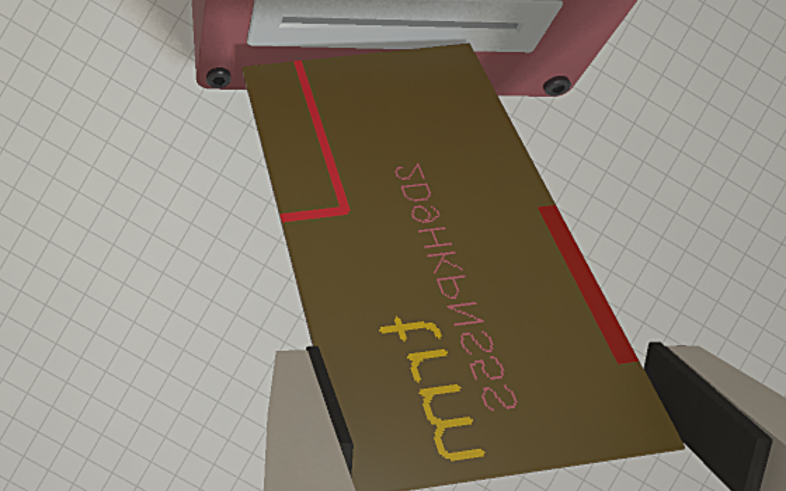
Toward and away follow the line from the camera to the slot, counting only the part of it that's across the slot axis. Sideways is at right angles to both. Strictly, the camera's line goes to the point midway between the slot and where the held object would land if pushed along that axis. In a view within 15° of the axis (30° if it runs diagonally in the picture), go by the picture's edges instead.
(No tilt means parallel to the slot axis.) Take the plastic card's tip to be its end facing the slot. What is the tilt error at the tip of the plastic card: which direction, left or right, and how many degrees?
Left, 4°
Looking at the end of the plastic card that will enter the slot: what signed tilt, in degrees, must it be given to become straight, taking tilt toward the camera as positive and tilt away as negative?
-7°
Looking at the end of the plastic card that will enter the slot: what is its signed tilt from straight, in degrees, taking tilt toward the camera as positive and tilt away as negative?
7°
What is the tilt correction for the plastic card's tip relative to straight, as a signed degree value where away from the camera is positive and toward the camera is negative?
+7°
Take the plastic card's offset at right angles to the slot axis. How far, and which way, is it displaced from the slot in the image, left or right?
11 mm left
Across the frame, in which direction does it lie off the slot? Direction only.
left
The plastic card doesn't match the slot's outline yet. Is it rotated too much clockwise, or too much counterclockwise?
It's rotated too much counterclockwise.
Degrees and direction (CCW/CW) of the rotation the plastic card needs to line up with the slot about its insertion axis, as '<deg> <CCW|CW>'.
3 CW
